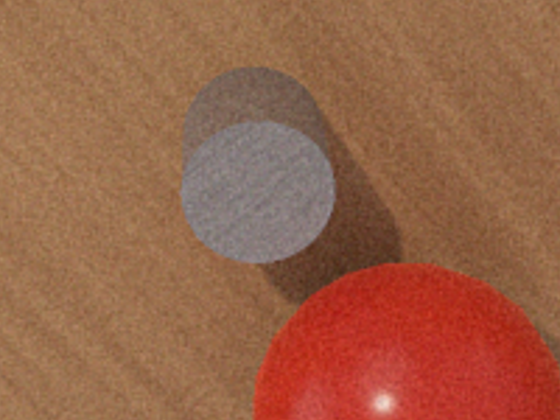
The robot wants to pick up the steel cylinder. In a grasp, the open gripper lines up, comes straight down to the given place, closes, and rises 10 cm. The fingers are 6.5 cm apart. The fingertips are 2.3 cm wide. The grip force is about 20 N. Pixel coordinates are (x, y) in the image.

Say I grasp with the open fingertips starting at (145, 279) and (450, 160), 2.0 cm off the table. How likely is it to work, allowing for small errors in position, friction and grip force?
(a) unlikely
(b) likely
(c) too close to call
b
